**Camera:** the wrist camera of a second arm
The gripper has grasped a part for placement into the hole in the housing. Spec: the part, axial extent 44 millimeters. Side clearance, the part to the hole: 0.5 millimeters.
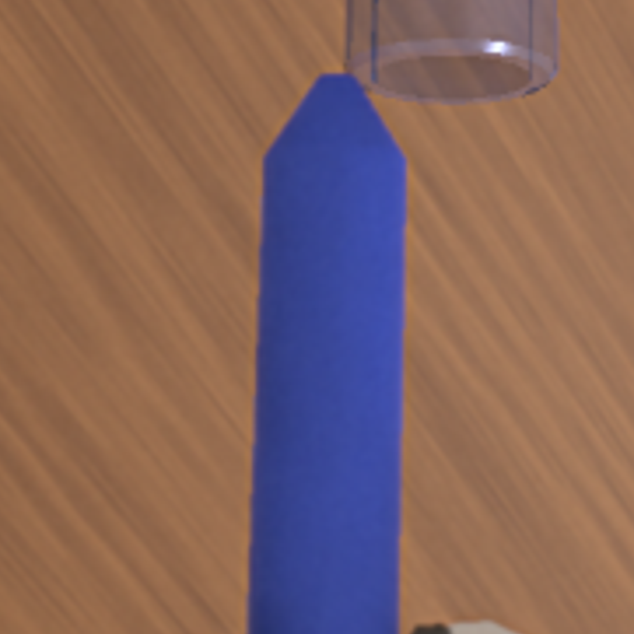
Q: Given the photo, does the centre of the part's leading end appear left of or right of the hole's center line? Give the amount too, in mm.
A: 5.4 mm left
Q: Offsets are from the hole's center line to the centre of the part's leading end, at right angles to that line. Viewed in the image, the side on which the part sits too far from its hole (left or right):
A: Left
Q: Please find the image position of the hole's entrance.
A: (451, 78)
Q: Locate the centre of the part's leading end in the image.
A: (337, 78)
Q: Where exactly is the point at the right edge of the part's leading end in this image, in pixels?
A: (356, 78)
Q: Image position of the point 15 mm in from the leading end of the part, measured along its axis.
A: (329, 394)
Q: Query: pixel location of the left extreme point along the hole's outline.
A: (371, 76)
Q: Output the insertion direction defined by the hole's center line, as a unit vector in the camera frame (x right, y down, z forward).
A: [-0.02, -0.95, 0.30]
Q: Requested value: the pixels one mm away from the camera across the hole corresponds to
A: 5.8
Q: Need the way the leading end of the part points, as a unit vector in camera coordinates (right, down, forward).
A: [-0.02, -0.96, 0.29]
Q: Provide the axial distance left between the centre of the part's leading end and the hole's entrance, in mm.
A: 0.2
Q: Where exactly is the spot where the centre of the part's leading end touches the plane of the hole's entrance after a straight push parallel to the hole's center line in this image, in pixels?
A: (337, 75)
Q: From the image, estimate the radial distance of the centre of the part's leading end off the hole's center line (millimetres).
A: 5.4
